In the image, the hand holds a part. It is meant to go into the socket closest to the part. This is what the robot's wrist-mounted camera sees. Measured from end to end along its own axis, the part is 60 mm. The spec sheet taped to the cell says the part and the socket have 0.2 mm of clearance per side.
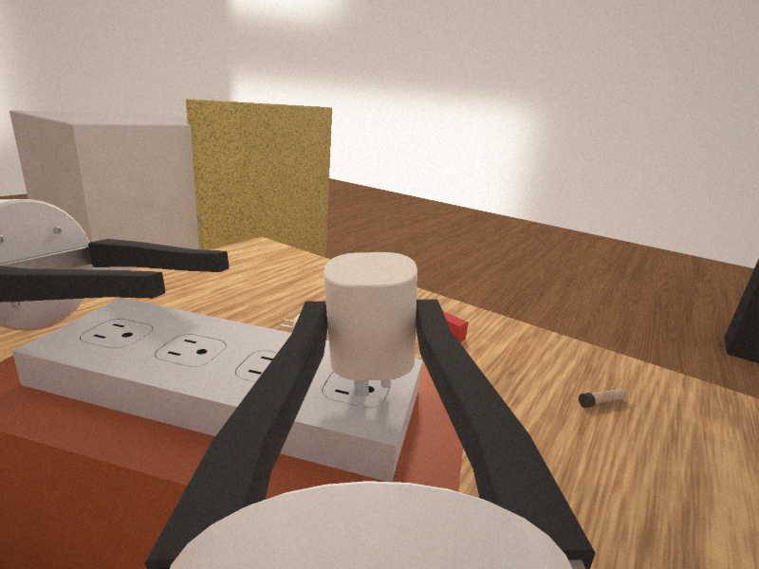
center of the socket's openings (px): (356, 386)
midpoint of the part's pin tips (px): (373, 385)
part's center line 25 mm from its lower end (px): (372, 340)
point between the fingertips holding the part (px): (371, 311)
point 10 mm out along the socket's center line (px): (358, 368)
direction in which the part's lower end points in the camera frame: [0.01, 0.88, 0.47]
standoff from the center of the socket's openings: 3.5 mm
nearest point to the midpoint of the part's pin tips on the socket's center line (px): (357, 380)
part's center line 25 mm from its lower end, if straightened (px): (378, 337)
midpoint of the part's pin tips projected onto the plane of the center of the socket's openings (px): (372, 391)

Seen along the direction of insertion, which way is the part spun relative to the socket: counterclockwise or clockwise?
It's spun counterclockwise.

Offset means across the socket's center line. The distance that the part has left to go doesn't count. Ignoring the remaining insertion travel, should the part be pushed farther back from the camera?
Yes.

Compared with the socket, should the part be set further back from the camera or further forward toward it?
Further back

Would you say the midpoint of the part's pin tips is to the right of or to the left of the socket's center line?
right

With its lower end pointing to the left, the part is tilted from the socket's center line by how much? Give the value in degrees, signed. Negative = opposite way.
-6

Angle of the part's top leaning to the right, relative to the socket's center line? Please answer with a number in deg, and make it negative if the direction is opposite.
-6

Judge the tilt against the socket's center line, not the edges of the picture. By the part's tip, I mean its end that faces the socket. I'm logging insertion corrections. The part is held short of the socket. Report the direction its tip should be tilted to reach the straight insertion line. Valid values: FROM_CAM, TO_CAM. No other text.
TO_CAM

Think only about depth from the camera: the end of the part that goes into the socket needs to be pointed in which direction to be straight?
Toward the camera
